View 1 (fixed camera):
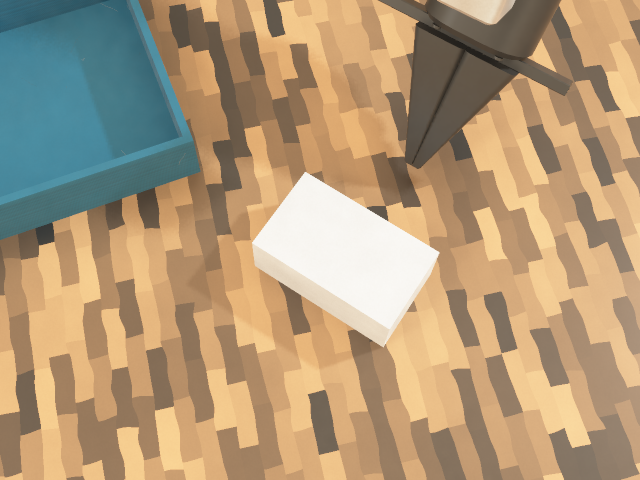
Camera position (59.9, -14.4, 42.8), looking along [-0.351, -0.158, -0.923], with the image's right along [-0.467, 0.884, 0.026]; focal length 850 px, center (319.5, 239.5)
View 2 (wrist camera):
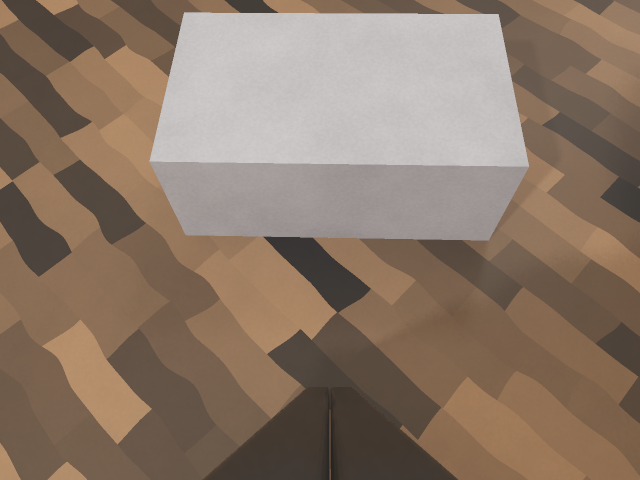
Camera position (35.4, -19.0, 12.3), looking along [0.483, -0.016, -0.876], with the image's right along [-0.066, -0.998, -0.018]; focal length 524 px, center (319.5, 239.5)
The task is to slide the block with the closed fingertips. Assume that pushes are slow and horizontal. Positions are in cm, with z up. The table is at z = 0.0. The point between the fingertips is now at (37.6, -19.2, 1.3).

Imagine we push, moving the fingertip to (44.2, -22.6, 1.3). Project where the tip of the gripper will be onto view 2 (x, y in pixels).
(440, 141)

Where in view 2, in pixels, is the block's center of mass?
(337, 127)

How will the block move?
It slides, and turns counterclockwise by about 30° (seen from above).

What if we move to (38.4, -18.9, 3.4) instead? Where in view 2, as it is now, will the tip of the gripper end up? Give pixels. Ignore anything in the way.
(310, 333)
